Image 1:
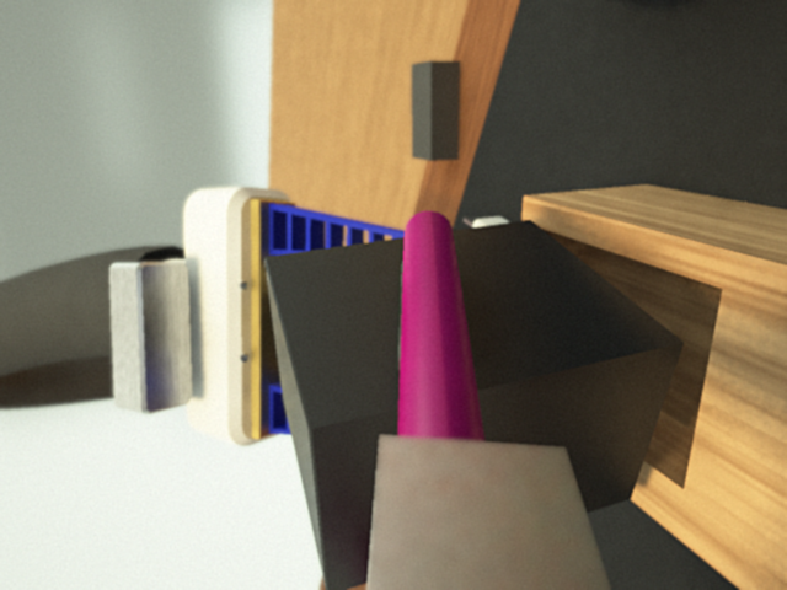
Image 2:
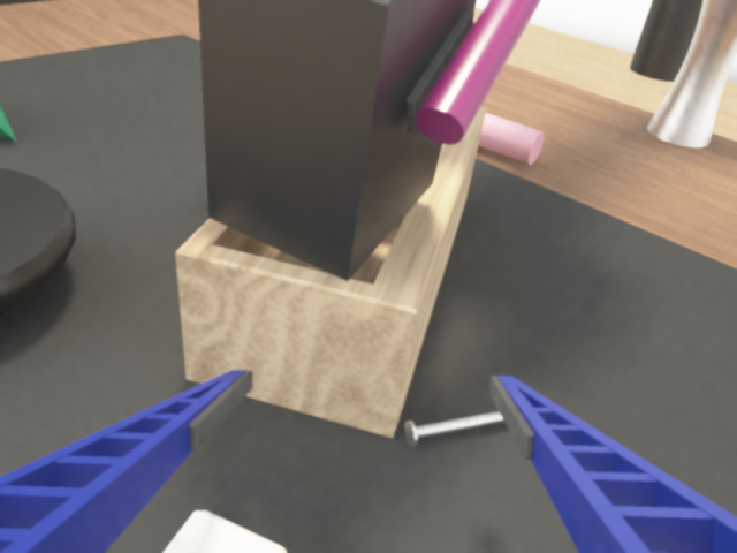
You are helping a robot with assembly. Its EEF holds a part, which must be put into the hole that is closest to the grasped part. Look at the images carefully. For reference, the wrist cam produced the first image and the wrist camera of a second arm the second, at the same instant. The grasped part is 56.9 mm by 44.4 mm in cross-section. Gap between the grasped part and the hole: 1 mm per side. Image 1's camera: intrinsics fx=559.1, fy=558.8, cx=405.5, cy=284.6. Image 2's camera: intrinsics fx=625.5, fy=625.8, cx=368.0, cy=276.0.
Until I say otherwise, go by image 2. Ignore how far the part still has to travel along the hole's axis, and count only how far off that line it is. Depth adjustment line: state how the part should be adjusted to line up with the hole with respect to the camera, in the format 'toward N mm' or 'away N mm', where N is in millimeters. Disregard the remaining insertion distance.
away 1 mm
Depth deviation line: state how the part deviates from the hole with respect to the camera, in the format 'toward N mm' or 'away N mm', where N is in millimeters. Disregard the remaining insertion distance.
toward 1 mm
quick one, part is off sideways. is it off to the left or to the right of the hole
to the right
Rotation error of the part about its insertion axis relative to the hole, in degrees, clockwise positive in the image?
+12
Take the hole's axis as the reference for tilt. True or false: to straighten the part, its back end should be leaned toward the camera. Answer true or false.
false
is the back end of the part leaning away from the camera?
no
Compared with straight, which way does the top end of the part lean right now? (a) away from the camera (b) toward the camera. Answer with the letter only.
b
